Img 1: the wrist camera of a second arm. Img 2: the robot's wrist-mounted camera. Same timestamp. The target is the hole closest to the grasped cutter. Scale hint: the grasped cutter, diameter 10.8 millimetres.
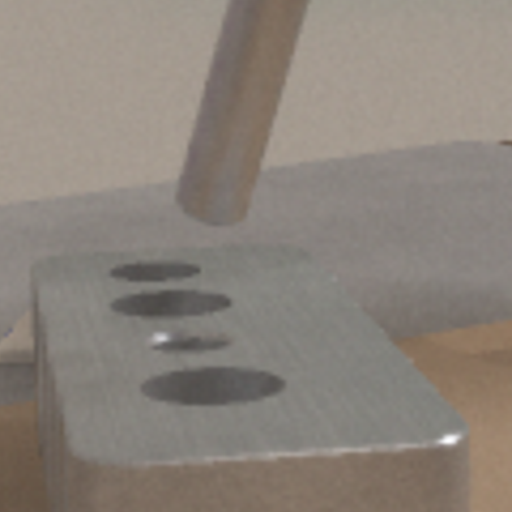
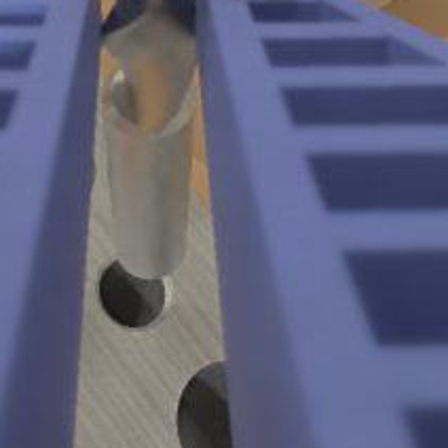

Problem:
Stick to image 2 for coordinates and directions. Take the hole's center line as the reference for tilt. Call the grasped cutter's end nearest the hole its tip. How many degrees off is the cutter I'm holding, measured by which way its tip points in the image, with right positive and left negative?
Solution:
19.9°
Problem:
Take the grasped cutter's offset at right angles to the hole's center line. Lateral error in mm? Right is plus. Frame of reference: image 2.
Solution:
-4 mm
